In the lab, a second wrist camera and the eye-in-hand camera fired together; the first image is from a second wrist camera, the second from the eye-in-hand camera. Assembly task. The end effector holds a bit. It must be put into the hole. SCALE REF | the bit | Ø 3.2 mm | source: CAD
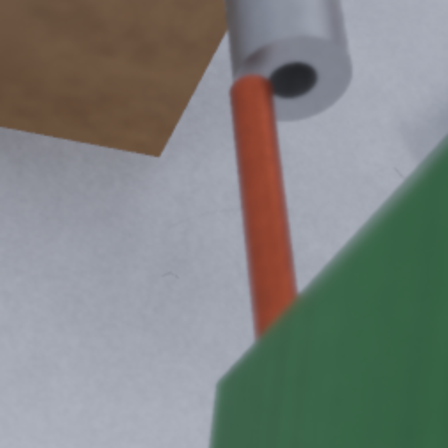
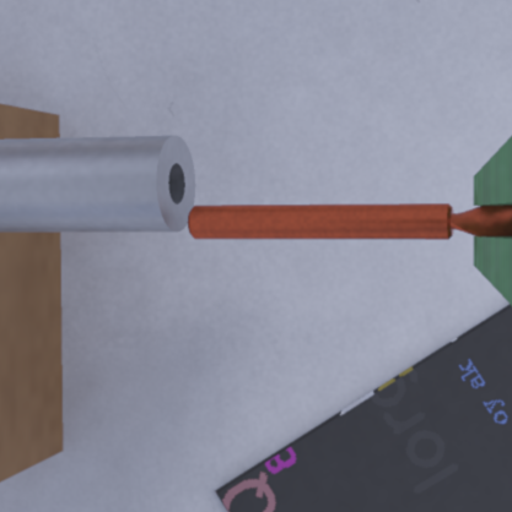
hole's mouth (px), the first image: (292, 80)
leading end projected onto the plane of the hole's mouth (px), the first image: (248, 72)
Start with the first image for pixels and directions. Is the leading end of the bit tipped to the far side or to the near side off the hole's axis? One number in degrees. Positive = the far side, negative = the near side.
0
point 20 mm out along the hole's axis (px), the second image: (390, 181)
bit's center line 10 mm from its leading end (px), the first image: (262, 190)
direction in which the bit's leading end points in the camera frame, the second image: [-0.98, 0.00, 0.20]
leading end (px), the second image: (192, 222)
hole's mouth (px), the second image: (177, 183)
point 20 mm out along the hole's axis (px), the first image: (321, 295)
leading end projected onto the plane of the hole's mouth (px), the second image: (177, 222)
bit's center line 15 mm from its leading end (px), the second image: (351, 221)
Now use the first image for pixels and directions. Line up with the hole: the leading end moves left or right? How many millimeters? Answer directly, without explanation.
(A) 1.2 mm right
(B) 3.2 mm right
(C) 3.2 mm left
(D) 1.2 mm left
B
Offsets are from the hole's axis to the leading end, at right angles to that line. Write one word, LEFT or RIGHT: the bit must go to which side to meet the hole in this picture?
RIGHT
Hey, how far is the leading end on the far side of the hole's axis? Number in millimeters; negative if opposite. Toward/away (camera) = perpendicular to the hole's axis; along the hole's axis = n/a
-1.7
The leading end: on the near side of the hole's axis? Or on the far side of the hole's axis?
near side
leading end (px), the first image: (250, 87)
